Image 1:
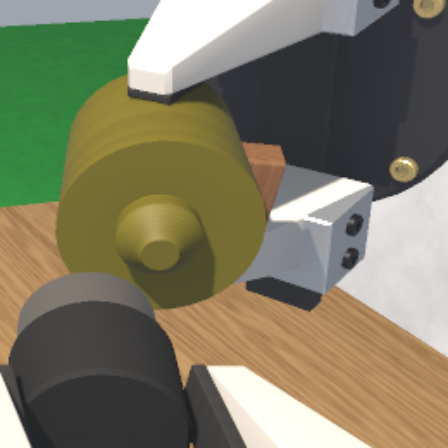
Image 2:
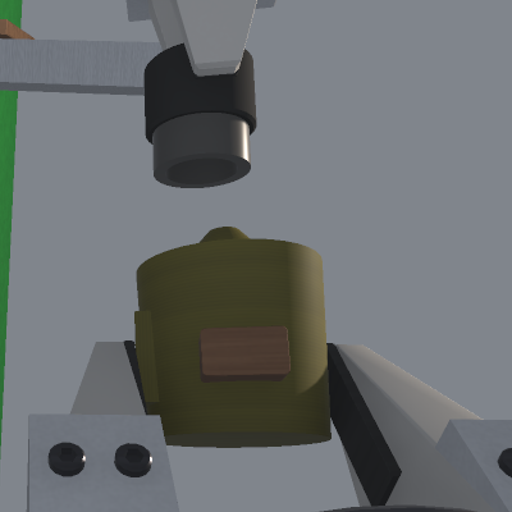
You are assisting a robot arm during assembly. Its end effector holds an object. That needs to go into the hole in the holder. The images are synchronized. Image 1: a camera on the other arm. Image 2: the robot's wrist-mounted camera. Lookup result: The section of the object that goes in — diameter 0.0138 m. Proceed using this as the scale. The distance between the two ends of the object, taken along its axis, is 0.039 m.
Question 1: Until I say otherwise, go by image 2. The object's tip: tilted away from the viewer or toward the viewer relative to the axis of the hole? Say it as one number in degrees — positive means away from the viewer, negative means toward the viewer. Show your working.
If it were straight, the object would be seen about 74° from end-on
It's seen about 69° from end-on
Its rear end leans 74 - 69 = 5° toward the viewer, so its tip points away from the viewer
So: 5
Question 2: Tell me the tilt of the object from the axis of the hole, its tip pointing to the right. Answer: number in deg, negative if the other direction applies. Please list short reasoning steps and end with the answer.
Tip at x=223, y=232
30 mm back along its center line: x=234, y=390
If it were straight, that would be at x=230, y=391
The difference has a component of 3.5 px to the right
At about 5.81 px/mm, that's 3.5 / 5.81 = 0.6 mm
Its rear end leans asin(0.6 / 30) = 1° that way, so its tip points to the left
So: -1
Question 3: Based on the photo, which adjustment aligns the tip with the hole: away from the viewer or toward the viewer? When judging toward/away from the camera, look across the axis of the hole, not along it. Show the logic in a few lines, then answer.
Image 2: tip at x=223, y=232, hole at x=201, y=171
Image 1: tip at x=159, y=255, hole at x=85, y=327
Let g be the gap along the axis, d the offset away from image 2's camera, and s the offset to the right in image 2
s ≈ 3.8 mm
In image 2 it looks 11.6 mm out along the axis: 0.93 g + 0.36 d = 11.6
In image 1 it looks 12.9 mm across the axis (right is positive): -0.95 d + 0.32 s = 12.9
Solving: g = 17.2 mm, d = -12.3 mm
So: Away
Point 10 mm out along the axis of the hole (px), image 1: x=80, y=288
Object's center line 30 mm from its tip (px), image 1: x=151, y=165
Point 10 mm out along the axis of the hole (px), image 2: x=203, y=217
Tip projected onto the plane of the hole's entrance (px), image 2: x=219, y=147
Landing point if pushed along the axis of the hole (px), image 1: x=176, y=319
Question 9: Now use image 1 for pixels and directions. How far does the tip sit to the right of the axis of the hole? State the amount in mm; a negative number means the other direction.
12.8
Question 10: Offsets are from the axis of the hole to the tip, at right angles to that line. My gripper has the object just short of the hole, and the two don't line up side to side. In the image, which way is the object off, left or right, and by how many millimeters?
Right, 12.8 mm
